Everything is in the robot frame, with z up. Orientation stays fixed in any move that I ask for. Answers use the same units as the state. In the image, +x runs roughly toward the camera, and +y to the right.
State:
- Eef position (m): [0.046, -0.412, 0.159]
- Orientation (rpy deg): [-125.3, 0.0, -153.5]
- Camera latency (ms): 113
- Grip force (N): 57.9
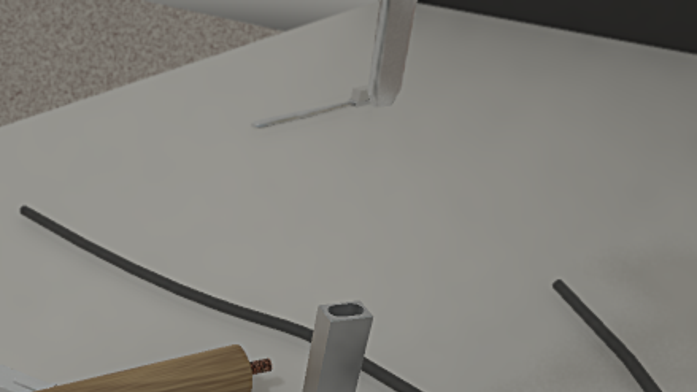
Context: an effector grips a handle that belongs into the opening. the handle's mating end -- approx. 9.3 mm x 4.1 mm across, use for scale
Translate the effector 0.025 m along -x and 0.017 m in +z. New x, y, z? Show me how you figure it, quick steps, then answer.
Now at [0.046, -0.412, 0.159]
Move by [-0.025, 0.000, 0.017]
x: 0.046 - 0.025 = 0.021
y: -0.412 + 0.000 = -0.412
z: 0.159 + 0.017 = 0.176
So: [0.021, -0.412, 0.176]
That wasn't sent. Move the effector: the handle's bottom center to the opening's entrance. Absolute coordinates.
[0.045, -0.410, 0.096]
